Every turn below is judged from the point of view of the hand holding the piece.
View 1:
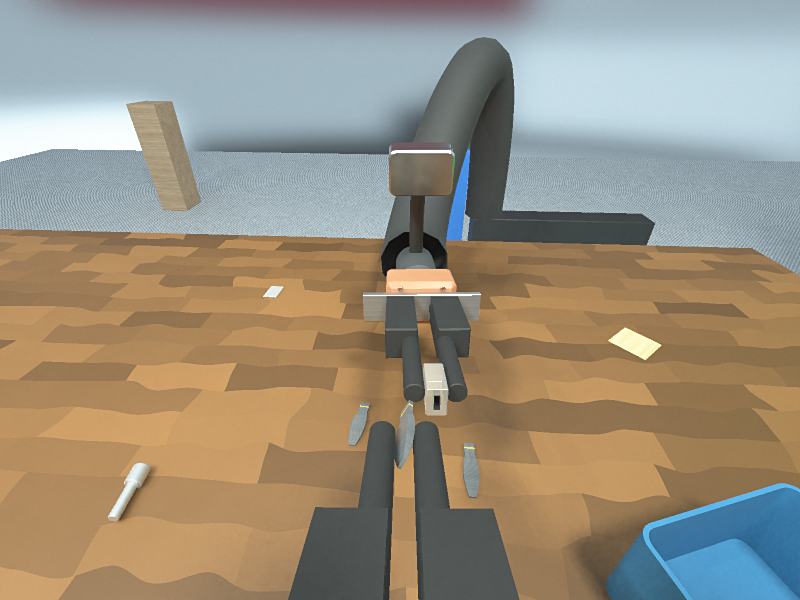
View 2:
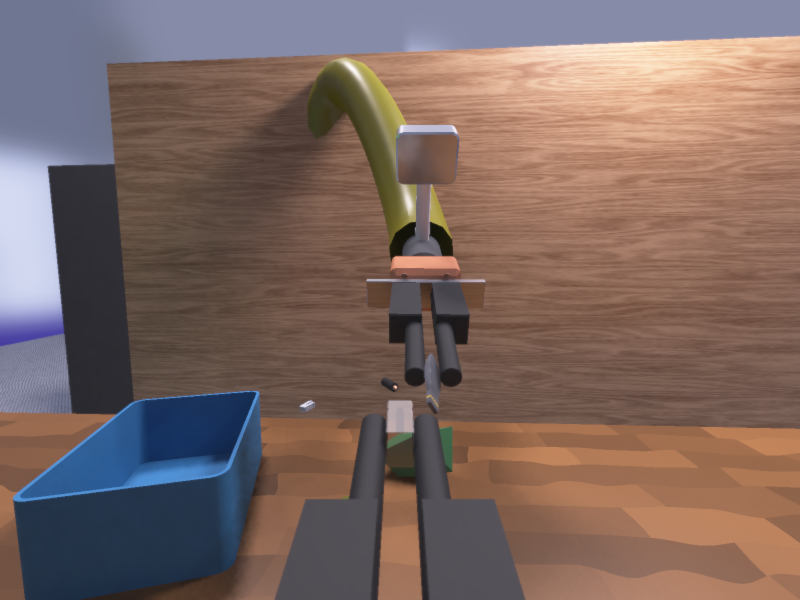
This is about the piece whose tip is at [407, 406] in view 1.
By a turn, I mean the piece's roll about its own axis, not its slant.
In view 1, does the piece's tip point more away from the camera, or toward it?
away

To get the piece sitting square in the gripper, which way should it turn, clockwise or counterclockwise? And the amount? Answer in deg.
counterclockwise, 31°
